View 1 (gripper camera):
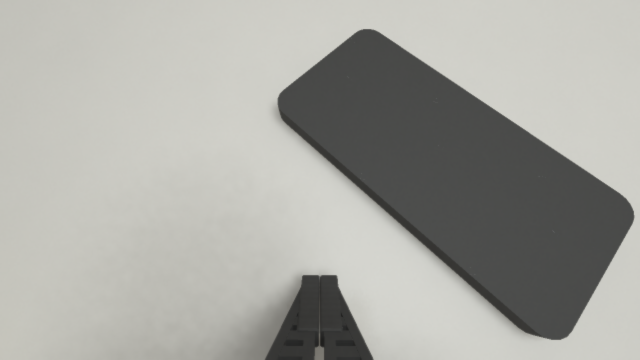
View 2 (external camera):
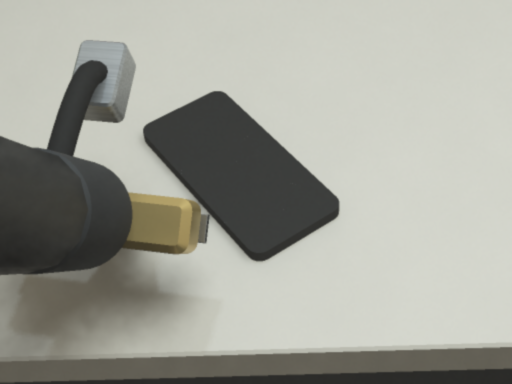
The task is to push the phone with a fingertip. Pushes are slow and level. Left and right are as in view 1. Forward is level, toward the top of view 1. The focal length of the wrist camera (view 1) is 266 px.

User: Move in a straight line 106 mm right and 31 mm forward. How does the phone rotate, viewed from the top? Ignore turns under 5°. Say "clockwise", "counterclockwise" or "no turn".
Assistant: counterclockwise

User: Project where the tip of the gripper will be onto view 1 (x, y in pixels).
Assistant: (556, 207)

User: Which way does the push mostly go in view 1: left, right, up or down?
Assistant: right

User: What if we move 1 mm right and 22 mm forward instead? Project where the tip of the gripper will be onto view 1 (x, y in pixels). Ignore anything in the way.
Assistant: (321, 227)
